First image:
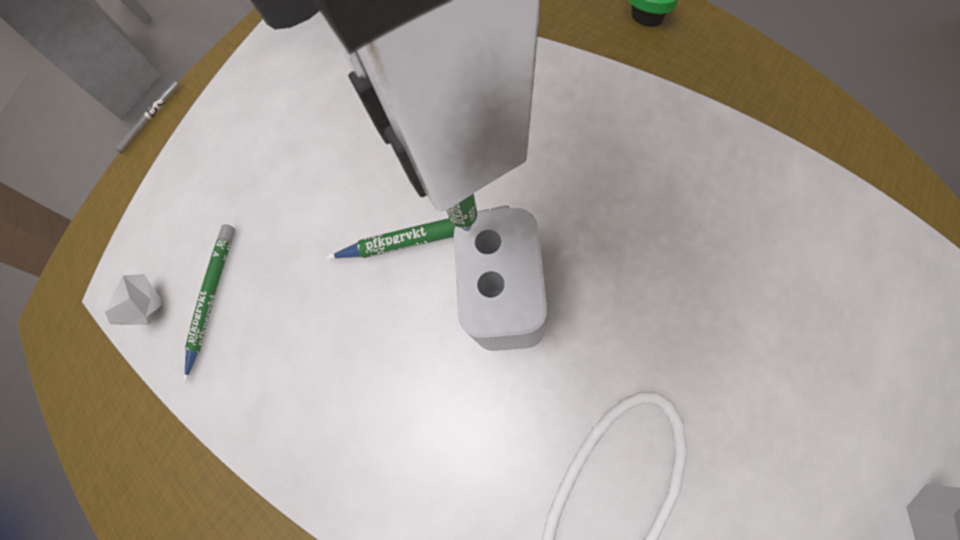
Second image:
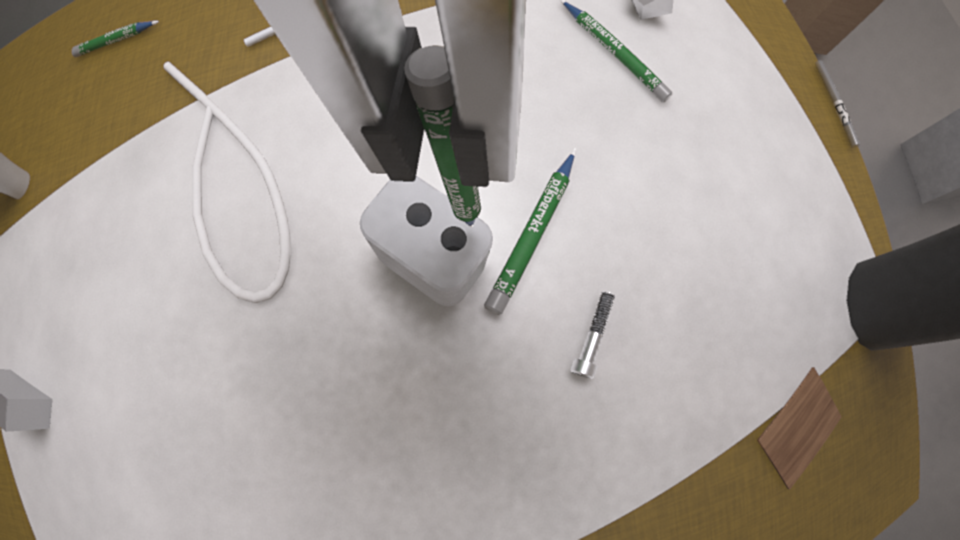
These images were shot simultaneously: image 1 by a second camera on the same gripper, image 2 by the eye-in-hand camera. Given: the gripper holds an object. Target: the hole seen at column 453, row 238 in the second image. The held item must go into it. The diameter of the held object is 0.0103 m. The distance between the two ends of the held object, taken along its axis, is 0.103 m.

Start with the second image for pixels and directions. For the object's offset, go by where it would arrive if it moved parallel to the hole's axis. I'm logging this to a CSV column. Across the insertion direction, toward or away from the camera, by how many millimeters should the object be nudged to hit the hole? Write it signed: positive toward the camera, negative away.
4.4

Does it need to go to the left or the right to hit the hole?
left

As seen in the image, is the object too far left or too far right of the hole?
Too far right

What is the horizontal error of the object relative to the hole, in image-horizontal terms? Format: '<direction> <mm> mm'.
right 6.7 mm

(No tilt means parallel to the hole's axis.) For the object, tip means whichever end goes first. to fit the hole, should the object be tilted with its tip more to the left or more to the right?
left

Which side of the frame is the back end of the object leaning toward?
Left

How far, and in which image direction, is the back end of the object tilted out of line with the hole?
7° to the left
